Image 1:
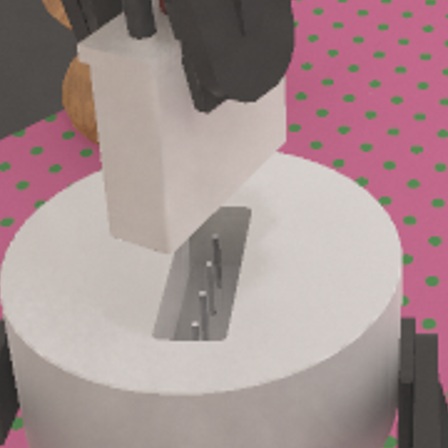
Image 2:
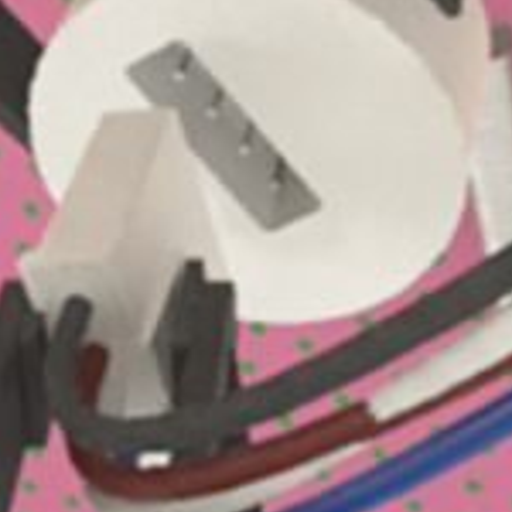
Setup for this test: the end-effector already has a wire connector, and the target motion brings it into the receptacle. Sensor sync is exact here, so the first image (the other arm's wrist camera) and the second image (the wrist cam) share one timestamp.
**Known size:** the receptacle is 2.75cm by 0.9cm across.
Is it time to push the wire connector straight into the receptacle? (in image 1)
No. Twist the wire connector 24 deg counterclockwise, as seen from its tail end. Shift the wire connector 0.6 mm left and 2.8 mm to the far side. Then guide it straight in.
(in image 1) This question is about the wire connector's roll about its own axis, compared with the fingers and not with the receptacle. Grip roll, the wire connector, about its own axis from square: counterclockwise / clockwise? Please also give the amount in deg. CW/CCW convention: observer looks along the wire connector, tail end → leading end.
12 deg counterclockwise
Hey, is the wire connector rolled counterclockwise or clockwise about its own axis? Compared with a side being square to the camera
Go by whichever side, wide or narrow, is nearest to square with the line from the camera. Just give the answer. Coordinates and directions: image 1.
Clockwise
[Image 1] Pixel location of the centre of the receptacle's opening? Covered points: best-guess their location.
[205, 269]
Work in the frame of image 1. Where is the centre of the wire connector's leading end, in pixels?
[203, 186]
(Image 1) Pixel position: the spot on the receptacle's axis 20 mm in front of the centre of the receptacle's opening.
[195, 137]
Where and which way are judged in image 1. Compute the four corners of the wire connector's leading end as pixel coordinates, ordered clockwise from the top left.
[107, 237], [231, 124], [289, 140], [170, 257]
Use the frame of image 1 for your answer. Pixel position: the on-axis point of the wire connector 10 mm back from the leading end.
[198, 115]
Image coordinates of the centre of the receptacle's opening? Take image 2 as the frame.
[224, 139]
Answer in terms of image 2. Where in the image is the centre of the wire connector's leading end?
[171, 208]
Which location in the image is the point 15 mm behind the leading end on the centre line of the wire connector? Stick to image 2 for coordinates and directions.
[134, 303]
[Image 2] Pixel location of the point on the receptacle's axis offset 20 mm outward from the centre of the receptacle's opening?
[181, 253]
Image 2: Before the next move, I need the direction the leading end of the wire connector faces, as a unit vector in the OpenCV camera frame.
[0.16, -0.53, 0.83]
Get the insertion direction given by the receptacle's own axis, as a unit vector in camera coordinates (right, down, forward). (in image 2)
[0.16, -0.53, 0.83]
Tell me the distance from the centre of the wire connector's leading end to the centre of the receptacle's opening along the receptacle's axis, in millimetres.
14.7
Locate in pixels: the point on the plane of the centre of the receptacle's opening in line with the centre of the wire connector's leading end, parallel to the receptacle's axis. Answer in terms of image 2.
[203, 127]
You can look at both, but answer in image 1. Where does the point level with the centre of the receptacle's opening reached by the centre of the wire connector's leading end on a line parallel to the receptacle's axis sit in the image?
[210, 282]
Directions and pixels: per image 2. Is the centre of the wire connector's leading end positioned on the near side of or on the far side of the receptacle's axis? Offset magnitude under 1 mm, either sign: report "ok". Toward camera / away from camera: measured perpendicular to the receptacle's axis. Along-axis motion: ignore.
ok
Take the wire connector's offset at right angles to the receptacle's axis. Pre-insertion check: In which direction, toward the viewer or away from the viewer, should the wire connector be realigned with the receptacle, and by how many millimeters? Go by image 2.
Away from the viewer, 0.6 mm
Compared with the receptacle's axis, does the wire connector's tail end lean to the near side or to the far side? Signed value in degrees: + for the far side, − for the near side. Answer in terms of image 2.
0
